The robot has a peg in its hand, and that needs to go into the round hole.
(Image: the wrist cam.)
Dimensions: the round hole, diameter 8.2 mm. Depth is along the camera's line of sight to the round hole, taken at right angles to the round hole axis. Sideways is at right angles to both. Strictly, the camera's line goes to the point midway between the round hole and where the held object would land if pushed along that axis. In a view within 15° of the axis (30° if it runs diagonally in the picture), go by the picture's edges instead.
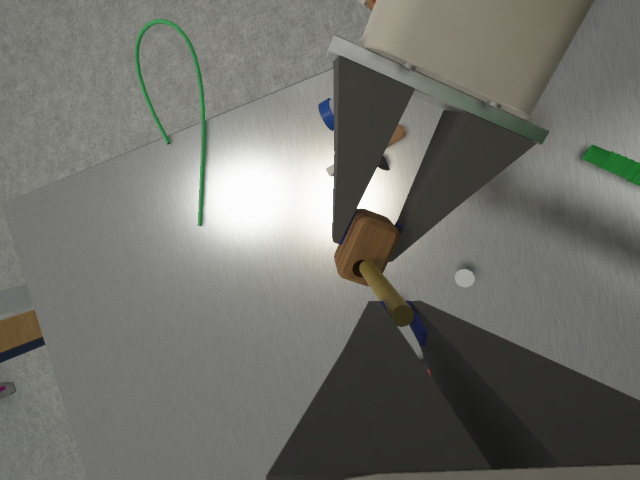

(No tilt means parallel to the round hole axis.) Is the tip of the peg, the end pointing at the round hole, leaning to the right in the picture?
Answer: No
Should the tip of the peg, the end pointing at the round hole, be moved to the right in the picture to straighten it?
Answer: Yes
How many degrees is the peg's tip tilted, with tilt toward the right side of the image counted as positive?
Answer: -4°
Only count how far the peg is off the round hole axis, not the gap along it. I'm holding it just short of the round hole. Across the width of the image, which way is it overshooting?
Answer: To the right.
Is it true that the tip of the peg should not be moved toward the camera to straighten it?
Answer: No
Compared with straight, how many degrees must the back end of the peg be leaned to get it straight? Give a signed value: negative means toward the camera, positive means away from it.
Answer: +6°
